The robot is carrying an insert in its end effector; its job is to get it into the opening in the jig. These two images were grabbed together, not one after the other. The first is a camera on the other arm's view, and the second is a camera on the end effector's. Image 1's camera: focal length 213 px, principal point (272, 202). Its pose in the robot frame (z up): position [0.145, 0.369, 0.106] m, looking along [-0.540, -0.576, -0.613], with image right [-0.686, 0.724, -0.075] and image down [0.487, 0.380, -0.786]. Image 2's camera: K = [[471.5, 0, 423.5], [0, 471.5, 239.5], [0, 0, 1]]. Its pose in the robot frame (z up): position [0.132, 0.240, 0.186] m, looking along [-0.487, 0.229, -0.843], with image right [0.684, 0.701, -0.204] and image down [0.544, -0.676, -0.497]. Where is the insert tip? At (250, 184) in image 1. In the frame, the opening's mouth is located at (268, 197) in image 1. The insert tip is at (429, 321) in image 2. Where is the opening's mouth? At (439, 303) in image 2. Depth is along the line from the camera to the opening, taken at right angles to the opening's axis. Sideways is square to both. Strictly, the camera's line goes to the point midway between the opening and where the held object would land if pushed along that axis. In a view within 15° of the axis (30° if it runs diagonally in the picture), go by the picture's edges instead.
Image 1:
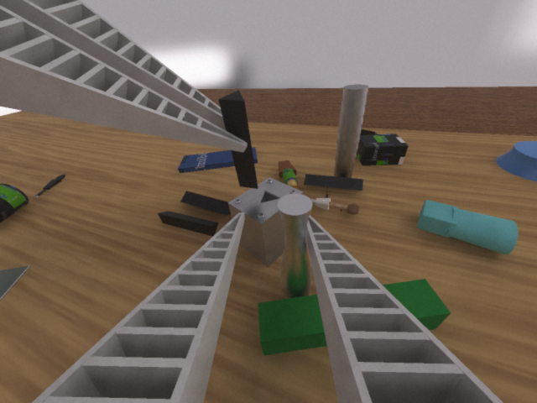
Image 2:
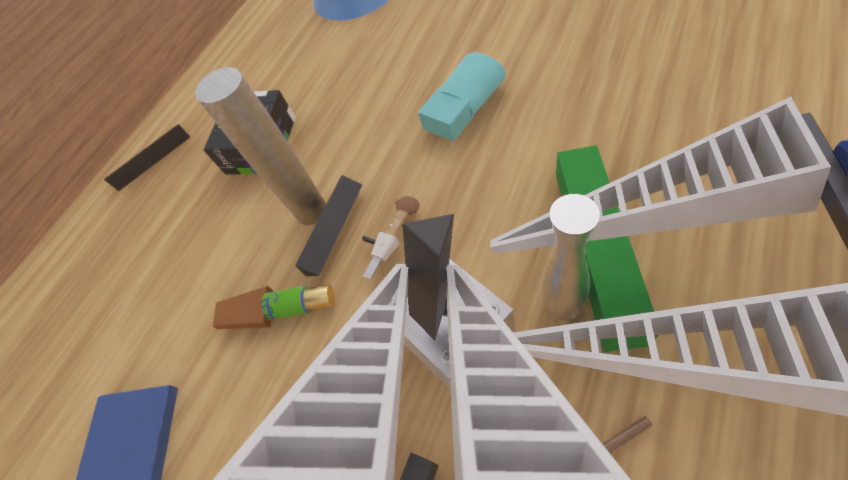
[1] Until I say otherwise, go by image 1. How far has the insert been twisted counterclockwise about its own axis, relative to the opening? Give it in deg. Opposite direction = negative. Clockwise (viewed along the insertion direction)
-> -31
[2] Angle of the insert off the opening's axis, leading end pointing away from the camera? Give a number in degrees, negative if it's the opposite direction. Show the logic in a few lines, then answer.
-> Leading end at (250, 184)
50 mm back along its center line: (238, 121)
If it were straight, that would be at (239, 114)
The difference has a component of 5.1 px closer to the camera
At about 0.5 px/mm, that's 5.1 / 0.5 = 10.2 mm
Its top leans asin(10.2 / 50) = 12° that way, so its leading end points farther from the camera
So: 12
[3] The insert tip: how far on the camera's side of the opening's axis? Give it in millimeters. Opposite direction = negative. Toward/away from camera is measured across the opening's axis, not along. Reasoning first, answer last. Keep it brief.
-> Image 1: leading end at (250, 184), opening at (268, 197)
Image 2: leading end at (429, 321), opening at (439, 303)
Let g be the gap along the axis, d the offset away from image 1's camera, and s the offset to the right in image 1
s ≈ -11.6 mm
In image 1 it looks 10.8 mm out along the axis: 0.81 g + 0.59 d + 0.03 s = 10.8
In image 2 it looks -6.2 mm across the axis (right is positive): -0.96 d + 0.29 s = -6.2
Solving: g = 11.6 mm, d = 3.0 mm
So: -3.0
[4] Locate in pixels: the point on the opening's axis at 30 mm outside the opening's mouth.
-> (264, 161)
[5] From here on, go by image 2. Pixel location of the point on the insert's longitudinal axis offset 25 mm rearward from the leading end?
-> (430, 293)
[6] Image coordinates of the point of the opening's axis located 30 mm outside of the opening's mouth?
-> (424, 270)
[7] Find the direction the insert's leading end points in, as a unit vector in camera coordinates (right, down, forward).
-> [0.00, 0.52, 0.86]
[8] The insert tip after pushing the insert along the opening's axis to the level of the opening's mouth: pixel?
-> (435, 331)
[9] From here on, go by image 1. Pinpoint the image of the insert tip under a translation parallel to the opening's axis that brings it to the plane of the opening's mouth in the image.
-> (252, 196)
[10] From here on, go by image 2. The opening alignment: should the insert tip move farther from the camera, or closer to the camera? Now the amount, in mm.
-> 10.0 mm farther
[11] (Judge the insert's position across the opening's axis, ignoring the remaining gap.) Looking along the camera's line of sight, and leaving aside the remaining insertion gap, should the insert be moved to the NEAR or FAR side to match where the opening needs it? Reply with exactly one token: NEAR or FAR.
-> FAR
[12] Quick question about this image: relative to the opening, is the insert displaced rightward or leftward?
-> It's displaced leftward.
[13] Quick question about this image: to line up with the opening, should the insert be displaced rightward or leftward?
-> It should be displaced rightward.
